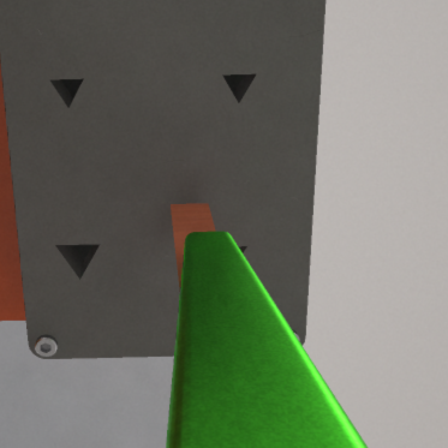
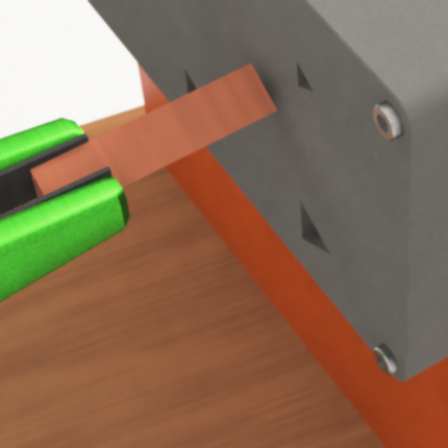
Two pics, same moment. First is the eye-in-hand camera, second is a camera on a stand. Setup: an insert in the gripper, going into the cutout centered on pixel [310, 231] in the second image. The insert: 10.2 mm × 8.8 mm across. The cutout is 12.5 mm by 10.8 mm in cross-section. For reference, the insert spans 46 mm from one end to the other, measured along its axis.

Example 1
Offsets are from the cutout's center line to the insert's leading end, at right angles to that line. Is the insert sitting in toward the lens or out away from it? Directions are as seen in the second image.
in

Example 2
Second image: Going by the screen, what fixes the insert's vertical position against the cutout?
Bring it lower
